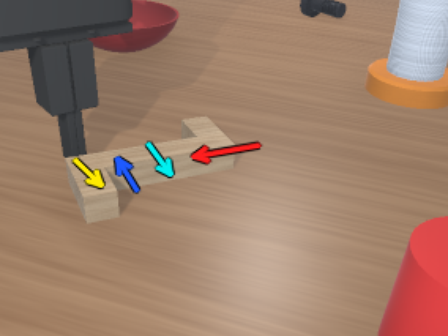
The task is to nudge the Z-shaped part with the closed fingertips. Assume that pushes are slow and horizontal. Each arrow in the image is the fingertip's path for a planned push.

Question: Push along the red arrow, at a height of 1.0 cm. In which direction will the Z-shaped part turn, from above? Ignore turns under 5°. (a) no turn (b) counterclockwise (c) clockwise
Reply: a
